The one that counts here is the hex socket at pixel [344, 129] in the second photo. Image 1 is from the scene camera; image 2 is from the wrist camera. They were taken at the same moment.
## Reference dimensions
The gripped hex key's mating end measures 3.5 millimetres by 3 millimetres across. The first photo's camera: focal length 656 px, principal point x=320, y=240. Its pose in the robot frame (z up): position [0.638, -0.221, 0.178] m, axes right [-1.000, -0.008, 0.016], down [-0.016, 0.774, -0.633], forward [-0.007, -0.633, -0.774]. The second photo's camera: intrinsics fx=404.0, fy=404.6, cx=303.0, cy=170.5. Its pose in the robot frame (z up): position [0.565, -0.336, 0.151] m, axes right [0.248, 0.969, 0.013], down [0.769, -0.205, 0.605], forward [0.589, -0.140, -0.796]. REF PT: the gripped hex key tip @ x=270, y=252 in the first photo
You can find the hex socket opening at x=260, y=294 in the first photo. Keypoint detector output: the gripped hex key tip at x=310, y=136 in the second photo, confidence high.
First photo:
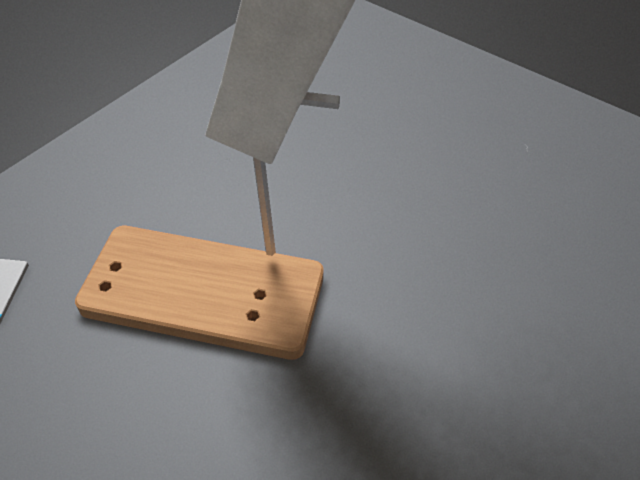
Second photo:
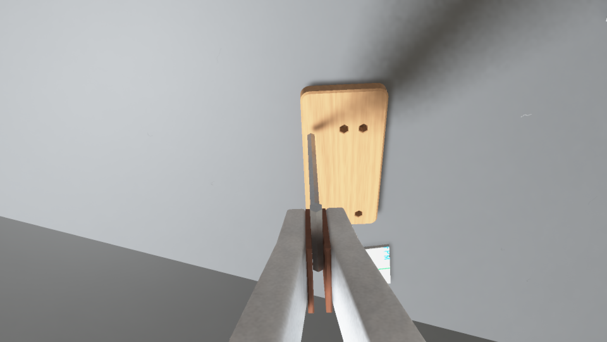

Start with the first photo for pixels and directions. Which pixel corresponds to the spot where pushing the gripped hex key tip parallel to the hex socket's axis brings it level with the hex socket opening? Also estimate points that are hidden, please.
x=271, y=260
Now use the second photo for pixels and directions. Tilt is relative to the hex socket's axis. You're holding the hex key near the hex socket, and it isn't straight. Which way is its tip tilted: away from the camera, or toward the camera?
toward
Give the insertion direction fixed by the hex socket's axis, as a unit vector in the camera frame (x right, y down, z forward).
[-0.01, -0.61, 0.80]
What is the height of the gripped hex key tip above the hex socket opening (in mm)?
4.1 mm
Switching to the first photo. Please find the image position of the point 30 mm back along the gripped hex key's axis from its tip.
x=262, y=188
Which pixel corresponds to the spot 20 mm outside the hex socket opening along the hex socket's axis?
x=256, y=255
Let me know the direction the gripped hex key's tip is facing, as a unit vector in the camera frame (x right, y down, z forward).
[0.02, 0.64, 0.77]
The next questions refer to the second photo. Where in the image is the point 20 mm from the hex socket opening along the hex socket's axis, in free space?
x=349, y=156
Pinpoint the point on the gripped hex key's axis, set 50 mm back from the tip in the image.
x=315, y=226
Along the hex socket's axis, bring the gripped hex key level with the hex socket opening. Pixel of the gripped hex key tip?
x=310, y=130
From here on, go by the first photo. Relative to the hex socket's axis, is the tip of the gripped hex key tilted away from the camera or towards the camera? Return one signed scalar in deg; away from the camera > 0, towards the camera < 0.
-1
